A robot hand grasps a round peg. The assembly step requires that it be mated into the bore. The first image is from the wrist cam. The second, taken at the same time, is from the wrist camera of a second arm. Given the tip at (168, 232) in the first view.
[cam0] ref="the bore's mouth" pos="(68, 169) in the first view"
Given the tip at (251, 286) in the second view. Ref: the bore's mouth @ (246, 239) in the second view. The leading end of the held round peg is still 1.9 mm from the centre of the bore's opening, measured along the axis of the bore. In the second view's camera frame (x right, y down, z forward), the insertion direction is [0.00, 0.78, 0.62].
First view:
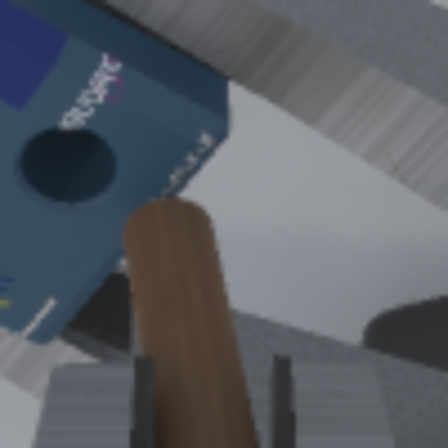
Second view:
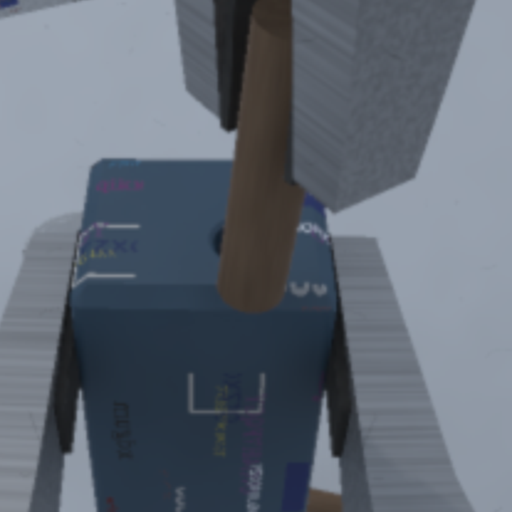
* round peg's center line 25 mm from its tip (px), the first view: (203, 426)
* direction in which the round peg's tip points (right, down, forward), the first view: [-0.13, -0.67, 0.73]
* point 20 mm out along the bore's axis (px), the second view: (252, 114)
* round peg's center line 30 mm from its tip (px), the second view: (282, 99)
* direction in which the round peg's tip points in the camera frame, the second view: [-0.07, 0.71, 0.70]
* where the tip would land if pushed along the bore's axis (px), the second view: (250, 297)
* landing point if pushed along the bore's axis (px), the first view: (168, 219)

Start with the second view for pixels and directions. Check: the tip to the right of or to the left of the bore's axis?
right

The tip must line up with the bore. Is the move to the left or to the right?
left

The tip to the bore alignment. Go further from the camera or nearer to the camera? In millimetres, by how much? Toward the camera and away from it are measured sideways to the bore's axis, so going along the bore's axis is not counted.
further, 10.9 mm

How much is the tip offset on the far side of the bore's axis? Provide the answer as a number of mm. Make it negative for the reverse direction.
-10.9

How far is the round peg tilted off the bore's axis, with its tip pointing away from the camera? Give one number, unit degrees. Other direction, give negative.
6.2

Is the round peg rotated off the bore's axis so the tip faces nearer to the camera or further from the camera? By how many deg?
further, 6.2°

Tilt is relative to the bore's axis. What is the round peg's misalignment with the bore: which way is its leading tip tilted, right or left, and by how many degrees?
Left, 4.3 degrees

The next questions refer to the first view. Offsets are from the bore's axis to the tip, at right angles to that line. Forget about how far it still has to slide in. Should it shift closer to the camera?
Yes

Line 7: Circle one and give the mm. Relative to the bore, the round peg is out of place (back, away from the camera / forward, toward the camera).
Back, away from the camera, 5.3 mm
